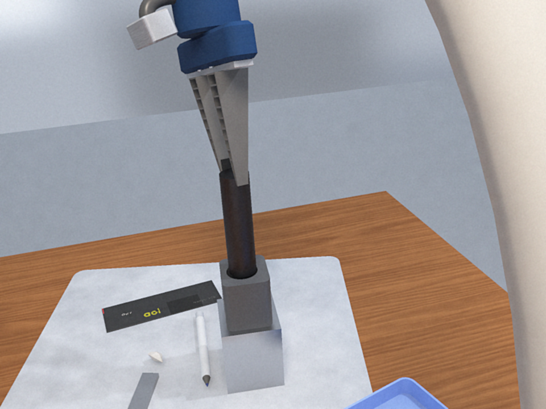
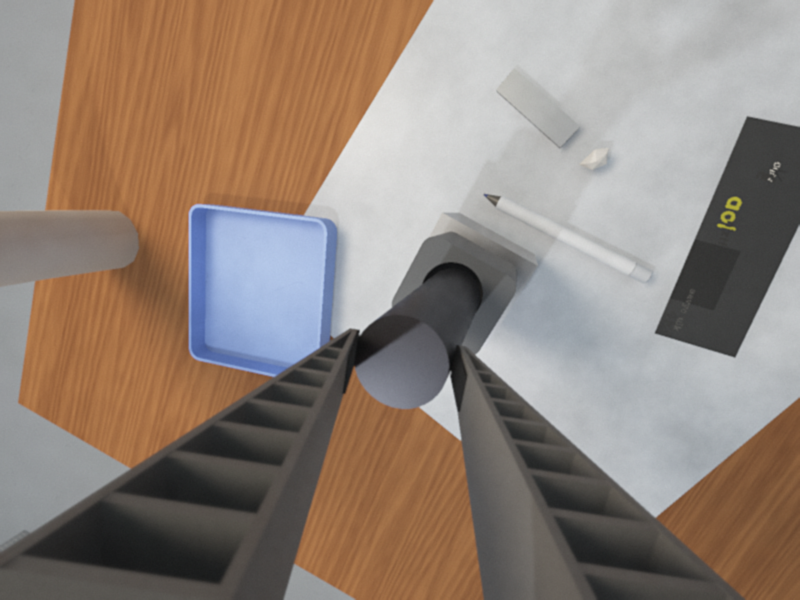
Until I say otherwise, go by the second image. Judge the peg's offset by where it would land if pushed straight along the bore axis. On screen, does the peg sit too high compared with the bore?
No
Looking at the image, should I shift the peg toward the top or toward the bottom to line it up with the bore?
Shift it toward the top of the image.
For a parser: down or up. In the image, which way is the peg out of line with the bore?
down
